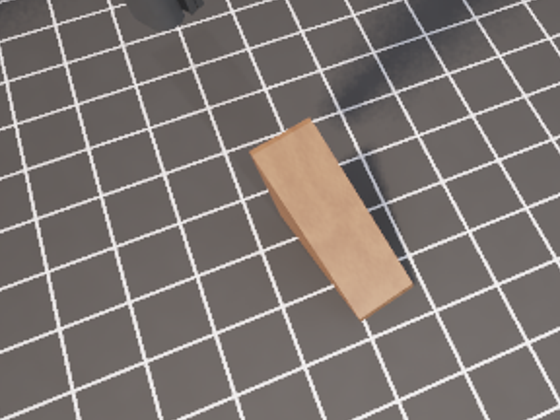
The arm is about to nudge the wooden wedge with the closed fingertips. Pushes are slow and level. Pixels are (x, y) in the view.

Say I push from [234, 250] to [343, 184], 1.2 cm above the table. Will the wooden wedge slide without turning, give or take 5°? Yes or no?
No
